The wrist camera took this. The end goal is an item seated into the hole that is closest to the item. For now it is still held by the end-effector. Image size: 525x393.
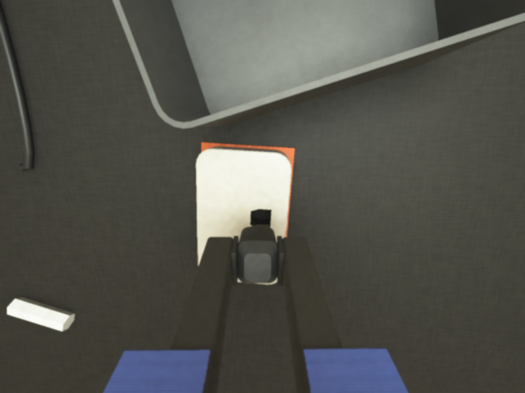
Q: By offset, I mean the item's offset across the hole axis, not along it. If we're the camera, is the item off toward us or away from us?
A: away from us
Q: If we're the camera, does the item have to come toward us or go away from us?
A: toward us
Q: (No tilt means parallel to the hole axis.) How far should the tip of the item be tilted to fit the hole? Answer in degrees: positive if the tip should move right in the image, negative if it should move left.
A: +3°
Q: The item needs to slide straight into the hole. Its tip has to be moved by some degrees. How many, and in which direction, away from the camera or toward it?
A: 10 degrees, toward the camera.
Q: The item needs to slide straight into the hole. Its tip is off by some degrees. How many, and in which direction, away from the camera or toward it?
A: 10 degrees, away from the camera.
